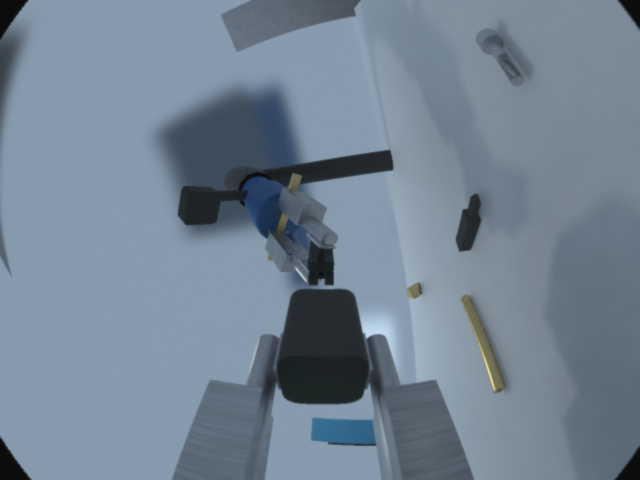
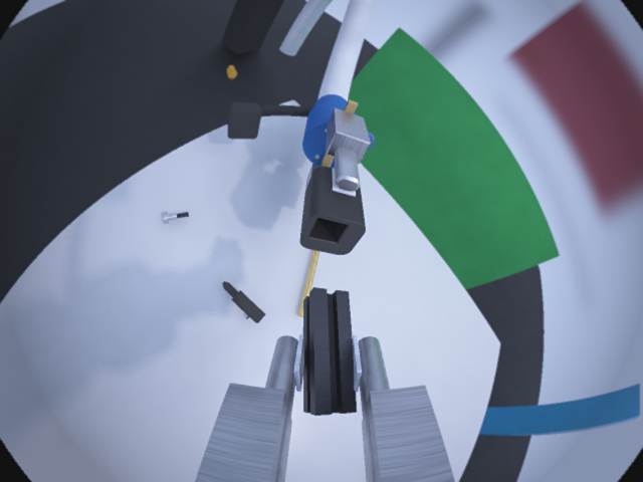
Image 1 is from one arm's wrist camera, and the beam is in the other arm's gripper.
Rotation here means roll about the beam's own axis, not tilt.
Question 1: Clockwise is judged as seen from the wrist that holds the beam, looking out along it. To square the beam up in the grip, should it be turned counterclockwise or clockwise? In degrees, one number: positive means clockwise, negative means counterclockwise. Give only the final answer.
-20
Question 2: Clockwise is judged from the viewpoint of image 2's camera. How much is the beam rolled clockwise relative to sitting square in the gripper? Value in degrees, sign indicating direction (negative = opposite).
20
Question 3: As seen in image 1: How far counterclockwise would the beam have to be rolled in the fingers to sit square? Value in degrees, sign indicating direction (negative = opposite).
-20
